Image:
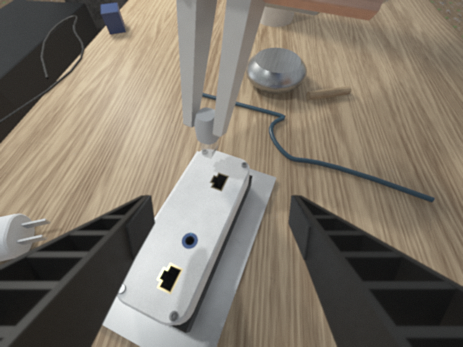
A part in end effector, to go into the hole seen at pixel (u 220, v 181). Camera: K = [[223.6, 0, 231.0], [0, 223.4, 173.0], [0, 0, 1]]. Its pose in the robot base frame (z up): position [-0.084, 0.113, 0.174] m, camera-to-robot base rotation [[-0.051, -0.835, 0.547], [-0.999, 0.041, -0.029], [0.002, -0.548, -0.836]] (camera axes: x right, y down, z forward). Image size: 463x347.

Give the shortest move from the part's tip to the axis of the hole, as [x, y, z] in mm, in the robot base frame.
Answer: [-15.0, -5.3, 0.0]
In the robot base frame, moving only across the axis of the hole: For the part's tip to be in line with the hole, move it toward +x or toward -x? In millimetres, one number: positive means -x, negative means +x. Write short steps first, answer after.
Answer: Move to the right ≈ 4.2 mm, along [0.07, -1.00, 0.00]
Move away from the viewer ≈ -15.3 mm, along [1.00, 0.07, 0.00]
x: 4.2 × 0.07 + -15.3 × 1.0 = -15.0 mm
So: 15.0
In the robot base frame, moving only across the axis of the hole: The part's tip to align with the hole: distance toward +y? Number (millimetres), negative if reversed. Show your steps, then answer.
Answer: Move to the right ≈ 4.2 mm, along [0.07, -1.00, 0.00]
Move away from the viewer ≈ -15.3 mm, along [1.00, 0.07, 0.00]
y: 4.2 × -1.0 + -15.3 × 0.07 = -5.3 mm
So: -5.3
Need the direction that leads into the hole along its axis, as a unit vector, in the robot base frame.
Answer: [0.00, 0.00, -1.00]
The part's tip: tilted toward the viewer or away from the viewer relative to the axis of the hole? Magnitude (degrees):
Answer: toward, 1°
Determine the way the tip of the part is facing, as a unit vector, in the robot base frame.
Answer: [-0.01, 0.00, -1.00]
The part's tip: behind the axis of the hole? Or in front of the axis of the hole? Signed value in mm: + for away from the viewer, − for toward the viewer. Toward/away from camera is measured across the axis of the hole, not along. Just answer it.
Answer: 15.3
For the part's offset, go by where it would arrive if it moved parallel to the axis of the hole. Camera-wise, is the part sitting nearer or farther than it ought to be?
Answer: farther
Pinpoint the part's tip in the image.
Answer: [210, 151]
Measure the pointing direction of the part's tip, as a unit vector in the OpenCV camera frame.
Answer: [0.00, 0.56, 0.83]
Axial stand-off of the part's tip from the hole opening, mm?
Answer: 15.3 mm
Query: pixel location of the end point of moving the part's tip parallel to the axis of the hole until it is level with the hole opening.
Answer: [212, 164]
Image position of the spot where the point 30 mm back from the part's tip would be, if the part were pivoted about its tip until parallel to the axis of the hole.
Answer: [206, 117]
